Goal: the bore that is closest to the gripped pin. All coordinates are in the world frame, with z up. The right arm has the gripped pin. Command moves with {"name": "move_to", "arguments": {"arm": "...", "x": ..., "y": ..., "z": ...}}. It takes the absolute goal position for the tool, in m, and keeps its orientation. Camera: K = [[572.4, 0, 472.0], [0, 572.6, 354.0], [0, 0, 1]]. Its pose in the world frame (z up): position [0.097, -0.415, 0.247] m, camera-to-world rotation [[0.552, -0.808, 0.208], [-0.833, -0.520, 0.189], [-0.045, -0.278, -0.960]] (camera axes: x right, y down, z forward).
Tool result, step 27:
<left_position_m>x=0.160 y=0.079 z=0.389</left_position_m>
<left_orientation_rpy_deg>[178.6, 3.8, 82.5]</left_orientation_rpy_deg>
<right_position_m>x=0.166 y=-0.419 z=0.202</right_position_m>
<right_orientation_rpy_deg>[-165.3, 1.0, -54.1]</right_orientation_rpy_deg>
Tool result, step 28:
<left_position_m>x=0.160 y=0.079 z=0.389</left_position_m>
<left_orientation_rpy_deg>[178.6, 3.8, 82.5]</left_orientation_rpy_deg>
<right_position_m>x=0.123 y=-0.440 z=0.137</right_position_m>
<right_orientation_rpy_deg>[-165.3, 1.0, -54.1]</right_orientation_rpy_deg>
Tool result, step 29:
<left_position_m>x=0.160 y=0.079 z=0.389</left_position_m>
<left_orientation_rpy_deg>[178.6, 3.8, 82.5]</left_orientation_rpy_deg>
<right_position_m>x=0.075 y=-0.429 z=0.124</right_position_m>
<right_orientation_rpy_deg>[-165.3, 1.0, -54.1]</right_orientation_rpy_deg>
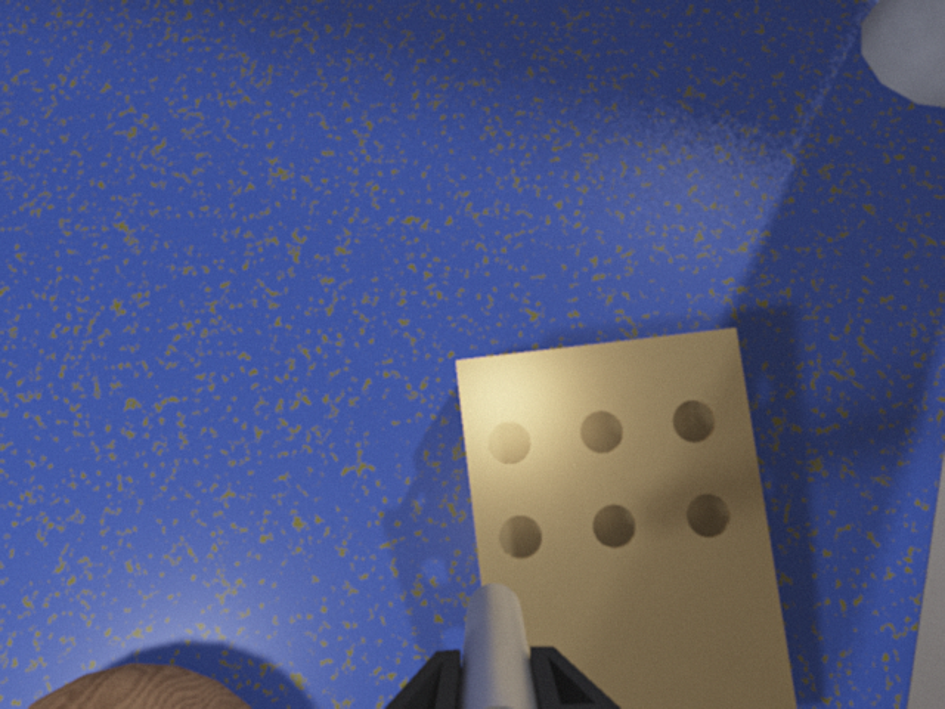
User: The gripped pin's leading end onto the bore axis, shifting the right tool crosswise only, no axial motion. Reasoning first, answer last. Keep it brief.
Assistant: Now at x=0.075 y=-0.429 z=0.124
Move by x=0.009 y=-0.006 z=0.001
x: 0.075 + 0.009 = 0.084
y: -0.429 - 0.006 = -0.435
z: 0.124 + 0.001 = 0.125
Final answer: {"name": "move_to", "arguments": {"arm": "right", "x": 0.084, "y": -0.435, "z": 0.125}}

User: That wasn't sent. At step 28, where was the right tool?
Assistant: x=0.123 y=-0.440 z=0.137
